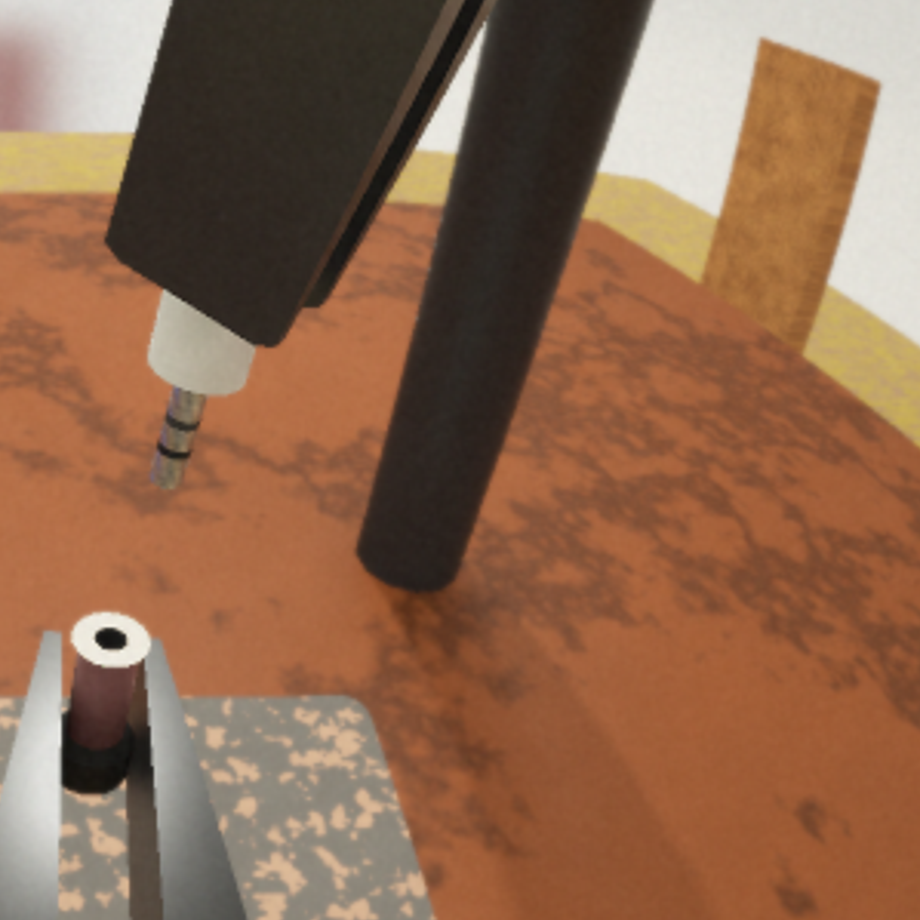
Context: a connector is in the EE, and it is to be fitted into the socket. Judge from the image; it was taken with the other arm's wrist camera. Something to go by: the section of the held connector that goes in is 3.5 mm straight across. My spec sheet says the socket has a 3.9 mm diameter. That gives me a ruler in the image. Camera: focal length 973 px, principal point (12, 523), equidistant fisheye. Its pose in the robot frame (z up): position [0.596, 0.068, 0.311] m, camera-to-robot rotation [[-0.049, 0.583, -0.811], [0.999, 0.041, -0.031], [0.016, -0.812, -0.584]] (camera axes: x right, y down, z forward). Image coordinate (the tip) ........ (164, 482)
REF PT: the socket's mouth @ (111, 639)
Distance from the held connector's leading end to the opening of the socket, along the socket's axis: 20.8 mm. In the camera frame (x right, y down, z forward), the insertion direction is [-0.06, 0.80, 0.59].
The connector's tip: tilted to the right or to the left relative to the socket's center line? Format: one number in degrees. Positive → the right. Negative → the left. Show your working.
Tip at (164, 482)
10 mm back along its center line: (187, 401)
If it were straight, that would be at (179, 396)
The difference has a component of 8.3 px to the right
At about 10.35 px/mm, that's 8.3 / 10.35 = 0.8 mm
Its rear end leans asin(0.8 / 10) = 5° that way, so its tip points to the left
So: -5

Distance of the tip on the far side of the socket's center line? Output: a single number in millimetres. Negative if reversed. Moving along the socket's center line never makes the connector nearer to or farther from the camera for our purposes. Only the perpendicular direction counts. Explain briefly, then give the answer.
Tip at (164, 482), socket at (111, 639)
Gap along the axis ≈ 20.8 mm
Pushed straight in, it lands at (136, 631)
Its miss has a component of 12.0 px further from the camera
Scale that way ≈ 5.87 px/mm
Offset = 12.0 / 5.87 = 2.0 mm
So: 2.0

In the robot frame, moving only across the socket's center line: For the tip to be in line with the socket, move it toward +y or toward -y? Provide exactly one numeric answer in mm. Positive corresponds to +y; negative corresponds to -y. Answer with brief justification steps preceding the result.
Move to the right ≈ -2.7 mm, along [0.16, 0.99, -0.05]
Move further from the camera ≈ -2.0 mm, along [-0.99, 0.16, 0.00]
y: -2.7 × 0.99 + -2.0 × 0.16 = -3.0 mm
So: -3.0

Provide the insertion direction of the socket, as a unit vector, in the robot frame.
[-0.01, -0.05, -1.00]

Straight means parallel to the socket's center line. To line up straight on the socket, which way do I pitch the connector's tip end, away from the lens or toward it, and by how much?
Toward the lens, 4°

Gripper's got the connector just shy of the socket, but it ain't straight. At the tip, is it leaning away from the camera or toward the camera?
Away

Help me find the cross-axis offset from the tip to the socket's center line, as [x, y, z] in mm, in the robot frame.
[1.6, -3.0, 0.1]

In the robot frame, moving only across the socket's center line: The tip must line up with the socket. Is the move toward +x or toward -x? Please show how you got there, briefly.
Move to the right ≈ -2.7 mm, along [0.16, 0.99, -0.05]
Move further from the camera ≈ -2.0 mm, along [-0.99, 0.16, 0.00]
x: -2.7 × 0.16 + -2.0 × -0.99 = 1.5 mm
So: +x

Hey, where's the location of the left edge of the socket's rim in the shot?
(94, 636)
